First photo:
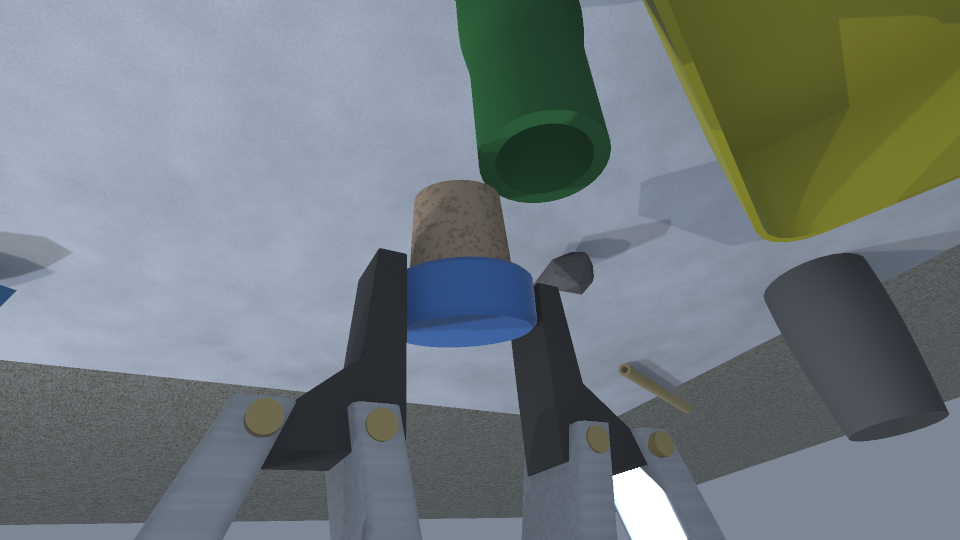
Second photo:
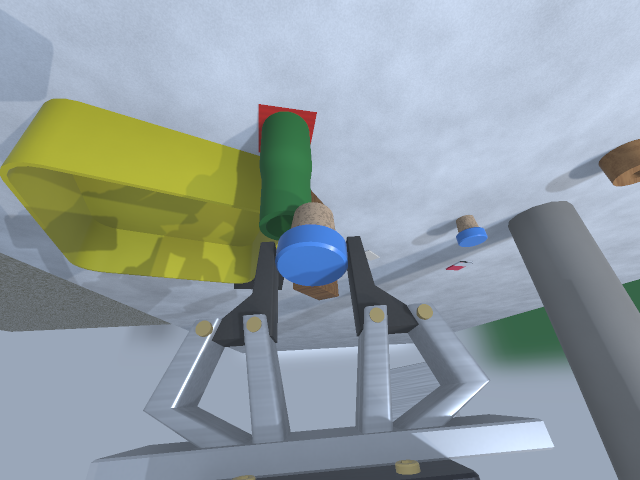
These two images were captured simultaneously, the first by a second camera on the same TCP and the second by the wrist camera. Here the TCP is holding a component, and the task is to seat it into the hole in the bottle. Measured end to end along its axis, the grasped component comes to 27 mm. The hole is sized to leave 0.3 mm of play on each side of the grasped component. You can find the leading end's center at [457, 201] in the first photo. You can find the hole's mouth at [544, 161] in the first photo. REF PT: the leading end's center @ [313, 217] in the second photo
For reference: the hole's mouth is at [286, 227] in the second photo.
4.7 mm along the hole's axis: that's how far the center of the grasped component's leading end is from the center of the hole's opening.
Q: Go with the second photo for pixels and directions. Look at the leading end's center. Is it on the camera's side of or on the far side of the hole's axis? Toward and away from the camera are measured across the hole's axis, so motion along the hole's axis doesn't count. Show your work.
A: The second photo: leading end at [313, 217], hole at [286, 227]
The first photo: leading end at [457, 201], hole at [544, 161]
Let g be the gap along the axis, d the offset away from the second photo's camera, and s the offset to the right in the second photo
s ≈ 12.8 mm
In the second photo it looks -4.3 mm out along the axis: 0.82 g + 0.57 d - 0.03 s = -4.3
In the first photo it looks 4.2 mm out along the axis: 0.74 g - 0.48 d - 0.47 s = 4.2
Solving: g = 4.8 mm, d = -13.8 mm
=> Camera's side
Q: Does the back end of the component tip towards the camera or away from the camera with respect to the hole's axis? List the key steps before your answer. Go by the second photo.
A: If it were straight, the component would be seen about 53° from end-on
It's seen about 43° from end-on
Its back end leans 53 - 43 = 10° towards the camera, so its leading end points away from the camera
=> Towards
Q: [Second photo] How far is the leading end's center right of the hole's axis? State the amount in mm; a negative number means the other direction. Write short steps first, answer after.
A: Leading end at [313, 217], hole at [286, 227]
Gap along the axis ≈ 4.7 mm
Pushed straight in, it lands at [313, 209]
Its miss has a component of 27.1 px right
Scale that way ≈ 2.12 px/mm
Offset = 27.1 / 2.12 = 12.8 mm
=> 12.8
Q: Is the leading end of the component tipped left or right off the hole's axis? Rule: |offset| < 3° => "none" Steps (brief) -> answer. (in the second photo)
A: Leading end at [313, 217]
20 mm back along its center line: [312, 252]
If it were straight, that would be at [316, 257]
The difference has a component of 4.8 px left
At about 2.52 px/mm, that's 4.8 / 2.52 = 1.9 mm
Its back end leans asin(1.9 / 20) = 5° that way, so its leading end points right
=> Right
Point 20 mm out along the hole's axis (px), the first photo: [559, 242]
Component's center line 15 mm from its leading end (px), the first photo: [460, 270]
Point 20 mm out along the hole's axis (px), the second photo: [286, 263]
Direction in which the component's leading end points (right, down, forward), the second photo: [0.01, -0.74, 0.67]
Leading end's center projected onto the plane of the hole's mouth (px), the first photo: [456, 183]
